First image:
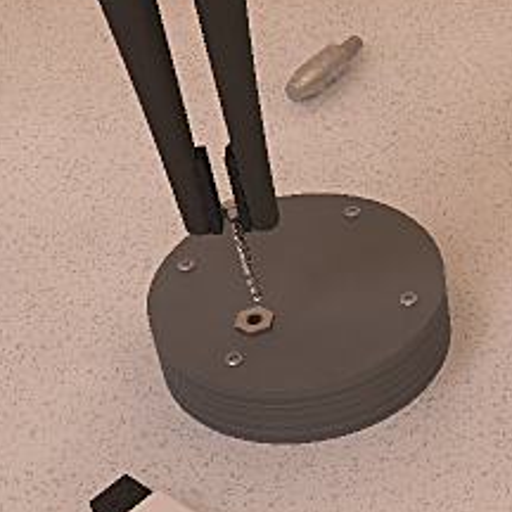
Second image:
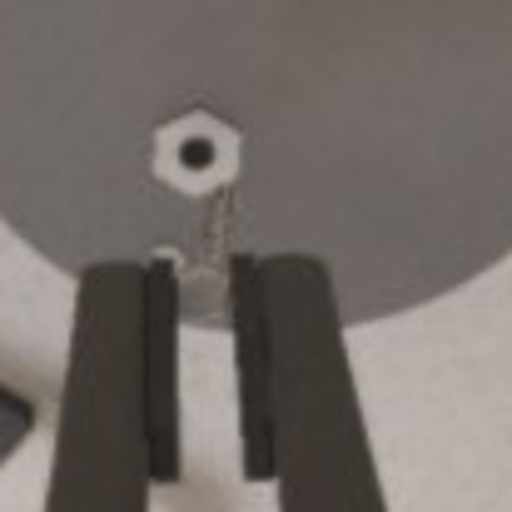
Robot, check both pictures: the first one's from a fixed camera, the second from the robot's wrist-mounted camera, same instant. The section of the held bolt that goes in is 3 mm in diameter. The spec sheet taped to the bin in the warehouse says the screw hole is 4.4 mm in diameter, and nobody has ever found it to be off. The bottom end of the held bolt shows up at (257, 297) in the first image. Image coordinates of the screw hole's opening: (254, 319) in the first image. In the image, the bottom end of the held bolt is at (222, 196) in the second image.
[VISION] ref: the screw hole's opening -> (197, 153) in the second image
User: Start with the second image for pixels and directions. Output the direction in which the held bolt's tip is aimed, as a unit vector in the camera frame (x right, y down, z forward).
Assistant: [0.13, -0.18, 0.97]
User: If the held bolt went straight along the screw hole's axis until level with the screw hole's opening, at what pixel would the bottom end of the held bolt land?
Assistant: (219, 162)
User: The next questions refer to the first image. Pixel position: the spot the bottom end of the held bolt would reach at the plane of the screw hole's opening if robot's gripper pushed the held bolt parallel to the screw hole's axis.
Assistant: (263, 321)
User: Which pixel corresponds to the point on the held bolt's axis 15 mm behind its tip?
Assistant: (242, 247)
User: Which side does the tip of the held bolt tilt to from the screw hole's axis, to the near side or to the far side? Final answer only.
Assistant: Near side
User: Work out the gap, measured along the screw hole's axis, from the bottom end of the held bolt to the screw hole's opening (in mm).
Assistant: 8.3
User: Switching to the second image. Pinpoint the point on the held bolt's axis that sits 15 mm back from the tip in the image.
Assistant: (212, 245)
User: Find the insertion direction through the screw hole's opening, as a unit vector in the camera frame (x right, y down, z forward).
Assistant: [0.02, -0.32, 0.95]
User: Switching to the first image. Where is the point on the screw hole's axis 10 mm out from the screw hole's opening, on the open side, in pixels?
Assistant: (247, 289)
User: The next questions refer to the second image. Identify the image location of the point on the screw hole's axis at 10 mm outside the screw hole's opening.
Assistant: (200, 195)
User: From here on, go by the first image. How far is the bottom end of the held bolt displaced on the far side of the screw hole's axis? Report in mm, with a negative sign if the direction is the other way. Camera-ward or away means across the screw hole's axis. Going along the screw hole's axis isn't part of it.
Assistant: -1.7
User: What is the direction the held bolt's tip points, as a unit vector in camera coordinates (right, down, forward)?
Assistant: [0.16, 0.82, 0.56]
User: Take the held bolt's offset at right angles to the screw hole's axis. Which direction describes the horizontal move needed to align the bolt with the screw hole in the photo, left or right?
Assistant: Left
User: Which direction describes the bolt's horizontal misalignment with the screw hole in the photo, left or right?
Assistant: Right
